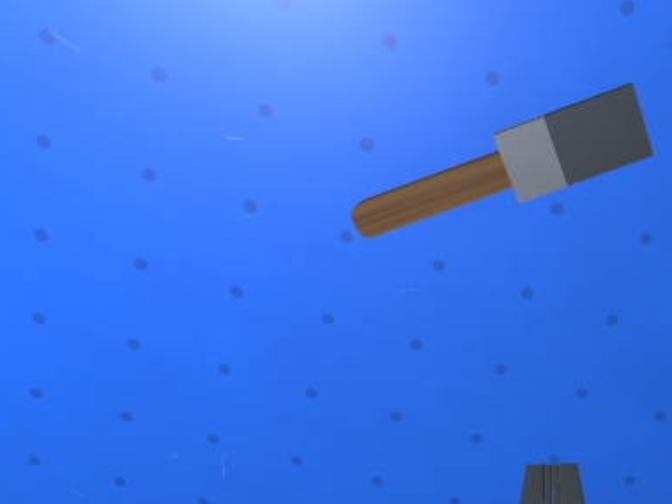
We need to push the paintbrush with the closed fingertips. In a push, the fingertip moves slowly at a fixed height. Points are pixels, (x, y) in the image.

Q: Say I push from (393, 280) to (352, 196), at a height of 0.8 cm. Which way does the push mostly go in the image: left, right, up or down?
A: up

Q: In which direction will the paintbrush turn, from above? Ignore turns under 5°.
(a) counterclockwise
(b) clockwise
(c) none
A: b
